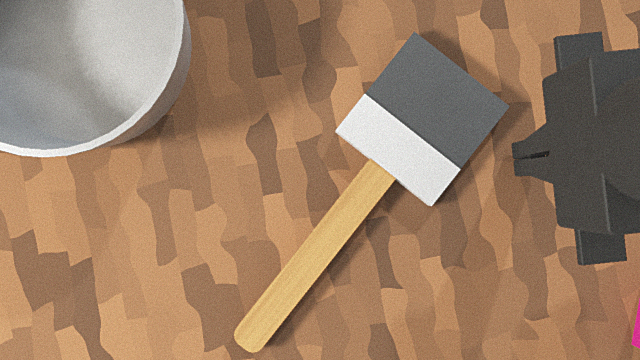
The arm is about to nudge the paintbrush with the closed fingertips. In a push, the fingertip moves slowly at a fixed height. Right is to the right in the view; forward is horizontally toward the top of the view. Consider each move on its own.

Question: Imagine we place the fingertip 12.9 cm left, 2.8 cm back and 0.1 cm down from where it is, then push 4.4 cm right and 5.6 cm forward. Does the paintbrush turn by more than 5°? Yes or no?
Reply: Yes

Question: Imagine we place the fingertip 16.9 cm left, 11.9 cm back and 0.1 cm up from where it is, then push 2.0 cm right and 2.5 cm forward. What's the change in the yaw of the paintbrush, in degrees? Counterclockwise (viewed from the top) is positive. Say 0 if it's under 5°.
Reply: 0

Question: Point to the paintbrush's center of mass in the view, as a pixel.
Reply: (383, 167)

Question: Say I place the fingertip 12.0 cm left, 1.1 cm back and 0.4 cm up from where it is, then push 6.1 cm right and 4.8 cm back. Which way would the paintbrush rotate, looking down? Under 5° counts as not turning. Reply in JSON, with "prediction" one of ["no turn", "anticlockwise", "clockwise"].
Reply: {"prediction": "anticlockwise"}

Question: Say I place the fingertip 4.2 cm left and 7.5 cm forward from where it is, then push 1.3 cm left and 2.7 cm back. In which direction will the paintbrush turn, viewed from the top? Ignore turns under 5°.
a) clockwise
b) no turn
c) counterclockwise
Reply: b

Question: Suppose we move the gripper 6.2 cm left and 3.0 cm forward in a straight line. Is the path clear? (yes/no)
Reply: no

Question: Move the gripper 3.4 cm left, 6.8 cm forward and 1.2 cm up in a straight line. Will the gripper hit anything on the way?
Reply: Yes.

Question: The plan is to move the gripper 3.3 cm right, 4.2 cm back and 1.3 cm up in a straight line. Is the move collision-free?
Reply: Yes
